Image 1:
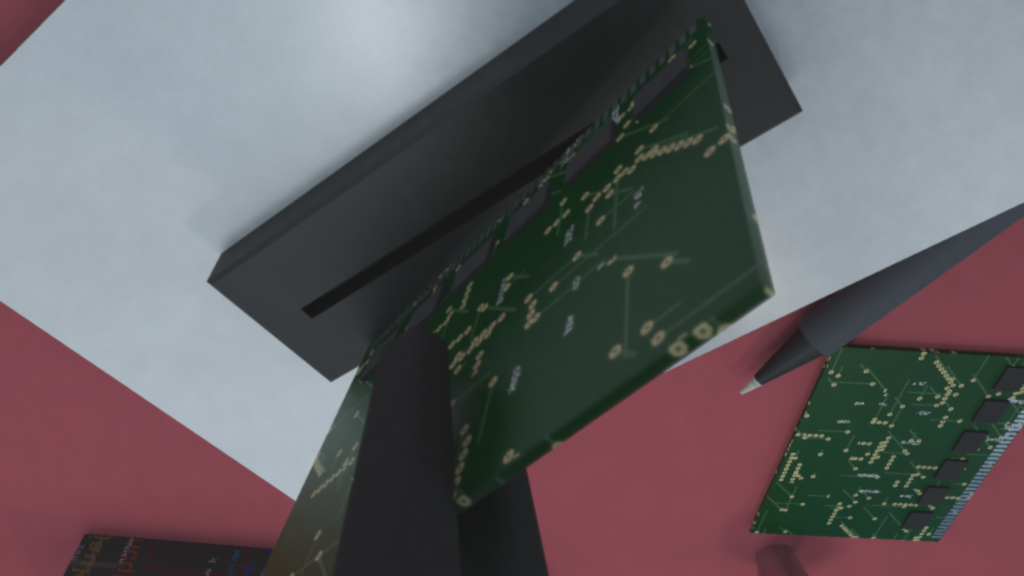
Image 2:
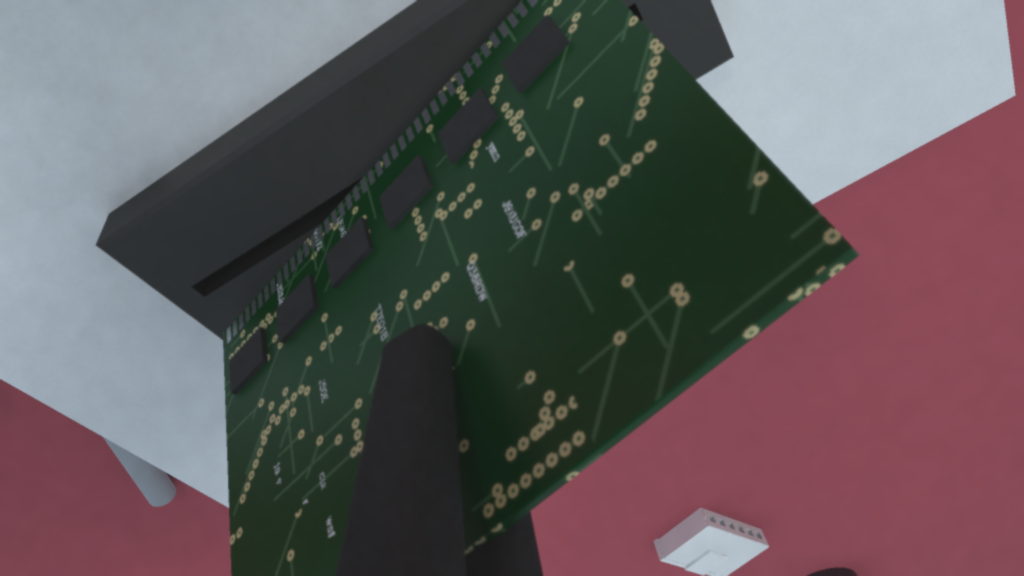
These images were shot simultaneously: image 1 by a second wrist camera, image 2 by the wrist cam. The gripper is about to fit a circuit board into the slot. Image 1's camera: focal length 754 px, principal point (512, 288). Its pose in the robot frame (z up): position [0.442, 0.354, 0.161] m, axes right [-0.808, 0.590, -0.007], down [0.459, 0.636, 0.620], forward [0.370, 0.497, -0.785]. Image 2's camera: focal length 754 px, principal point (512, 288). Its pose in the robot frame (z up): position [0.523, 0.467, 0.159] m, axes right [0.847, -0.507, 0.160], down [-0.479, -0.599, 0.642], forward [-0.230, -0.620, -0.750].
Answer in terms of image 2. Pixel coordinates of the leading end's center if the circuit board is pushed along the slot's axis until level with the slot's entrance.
(378, 157)

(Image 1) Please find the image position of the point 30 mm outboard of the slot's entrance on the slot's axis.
(482, 305)

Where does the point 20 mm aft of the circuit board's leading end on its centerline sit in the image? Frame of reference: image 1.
(490, 275)

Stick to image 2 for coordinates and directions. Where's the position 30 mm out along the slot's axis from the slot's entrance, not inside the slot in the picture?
(410, 272)

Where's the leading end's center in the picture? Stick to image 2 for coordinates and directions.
(378, 165)

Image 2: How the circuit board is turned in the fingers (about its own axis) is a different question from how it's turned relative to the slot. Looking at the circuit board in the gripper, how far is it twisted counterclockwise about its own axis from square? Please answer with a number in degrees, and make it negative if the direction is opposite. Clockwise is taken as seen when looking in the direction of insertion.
+10.8

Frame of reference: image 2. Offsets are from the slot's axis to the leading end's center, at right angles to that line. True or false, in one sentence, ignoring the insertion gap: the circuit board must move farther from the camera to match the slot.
True, it must move farther from the camera.

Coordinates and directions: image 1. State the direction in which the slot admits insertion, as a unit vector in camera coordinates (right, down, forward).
[0.01, -0.62, 0.78]

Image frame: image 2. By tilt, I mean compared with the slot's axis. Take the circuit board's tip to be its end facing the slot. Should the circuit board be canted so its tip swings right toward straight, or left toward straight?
Right

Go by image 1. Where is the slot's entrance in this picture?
(488, 198)

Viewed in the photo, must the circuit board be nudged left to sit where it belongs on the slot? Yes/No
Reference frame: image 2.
No

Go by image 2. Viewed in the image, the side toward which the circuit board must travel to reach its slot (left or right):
Right

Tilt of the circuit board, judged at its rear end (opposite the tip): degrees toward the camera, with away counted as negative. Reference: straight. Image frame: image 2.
-3.5°

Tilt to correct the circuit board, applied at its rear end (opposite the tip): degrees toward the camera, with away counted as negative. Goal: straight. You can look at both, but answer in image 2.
3.5°

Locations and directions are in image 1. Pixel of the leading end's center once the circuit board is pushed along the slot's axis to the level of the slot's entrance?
(509, 204)

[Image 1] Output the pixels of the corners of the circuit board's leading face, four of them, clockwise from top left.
(374, 340), (690, 26), (698, 33), (380, 345)

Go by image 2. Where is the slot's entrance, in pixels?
(400, 163)

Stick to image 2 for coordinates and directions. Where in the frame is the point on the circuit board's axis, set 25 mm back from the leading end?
(407, 262)

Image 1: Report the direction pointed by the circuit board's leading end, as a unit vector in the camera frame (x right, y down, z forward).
[0.14, -0.57, 0.81]

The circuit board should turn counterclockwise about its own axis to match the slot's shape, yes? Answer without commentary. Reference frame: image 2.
no

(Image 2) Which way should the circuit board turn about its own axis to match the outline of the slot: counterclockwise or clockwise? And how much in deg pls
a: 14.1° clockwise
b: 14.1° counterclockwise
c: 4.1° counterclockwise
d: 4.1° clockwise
a

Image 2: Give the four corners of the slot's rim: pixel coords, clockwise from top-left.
(194, 284), (630, 5), (639, 22), (207, 295)

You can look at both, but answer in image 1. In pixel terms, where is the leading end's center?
(509, 212)
